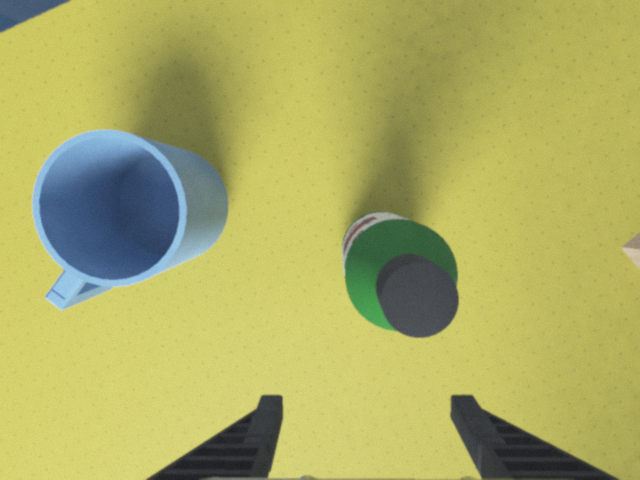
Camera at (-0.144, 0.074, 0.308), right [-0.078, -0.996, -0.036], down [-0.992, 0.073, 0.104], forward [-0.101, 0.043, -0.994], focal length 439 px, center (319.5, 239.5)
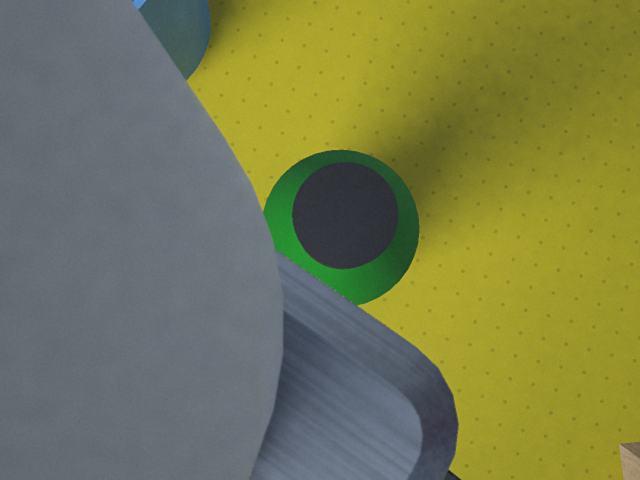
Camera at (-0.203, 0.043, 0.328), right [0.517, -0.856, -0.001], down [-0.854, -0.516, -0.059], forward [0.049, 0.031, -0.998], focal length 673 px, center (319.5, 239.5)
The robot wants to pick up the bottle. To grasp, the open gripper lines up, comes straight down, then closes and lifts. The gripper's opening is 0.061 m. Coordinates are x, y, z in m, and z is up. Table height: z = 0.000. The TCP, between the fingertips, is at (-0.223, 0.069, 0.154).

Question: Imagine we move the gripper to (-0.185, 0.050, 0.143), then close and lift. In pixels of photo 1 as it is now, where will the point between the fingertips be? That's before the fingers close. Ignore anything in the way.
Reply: (408, 297)

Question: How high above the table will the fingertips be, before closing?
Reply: 0.143 m

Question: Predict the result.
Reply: It's held firmly, and lifts cleanly.

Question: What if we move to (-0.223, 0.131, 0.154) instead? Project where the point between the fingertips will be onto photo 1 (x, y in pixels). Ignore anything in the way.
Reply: (198, 416)

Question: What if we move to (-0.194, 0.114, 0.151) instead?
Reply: (237, 336)

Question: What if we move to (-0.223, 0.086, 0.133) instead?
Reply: (320, 385)

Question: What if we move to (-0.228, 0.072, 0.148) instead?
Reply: (358, 412)
